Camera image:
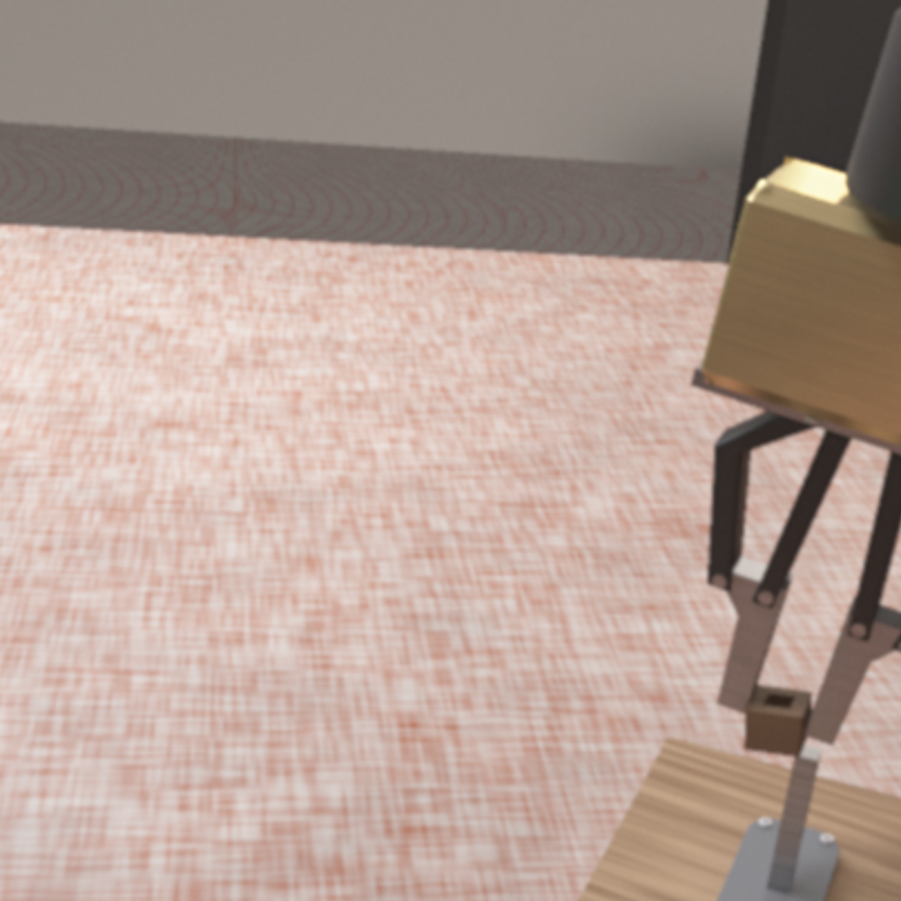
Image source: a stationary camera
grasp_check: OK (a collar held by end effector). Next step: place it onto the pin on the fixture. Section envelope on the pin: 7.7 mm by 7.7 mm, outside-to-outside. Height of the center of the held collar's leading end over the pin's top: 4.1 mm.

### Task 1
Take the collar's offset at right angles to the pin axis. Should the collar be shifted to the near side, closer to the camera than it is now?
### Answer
No

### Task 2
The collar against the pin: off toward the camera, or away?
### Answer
toward the camera

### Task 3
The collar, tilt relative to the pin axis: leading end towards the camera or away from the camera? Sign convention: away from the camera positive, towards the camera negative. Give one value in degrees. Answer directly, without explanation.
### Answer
-0.8

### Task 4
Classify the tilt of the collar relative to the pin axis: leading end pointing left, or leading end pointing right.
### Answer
right

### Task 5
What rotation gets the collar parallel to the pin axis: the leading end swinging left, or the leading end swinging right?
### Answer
left

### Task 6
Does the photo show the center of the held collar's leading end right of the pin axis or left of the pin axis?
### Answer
left

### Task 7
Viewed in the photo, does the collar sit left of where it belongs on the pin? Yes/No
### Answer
Yes
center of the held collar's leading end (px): (777, 740)
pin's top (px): (808, 751)
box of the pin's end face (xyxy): [794, 743, 822, 760]
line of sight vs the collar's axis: 60.5°
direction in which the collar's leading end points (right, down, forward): [0.02, 0.87, 0.50]
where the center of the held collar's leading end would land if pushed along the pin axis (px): (775, 751)
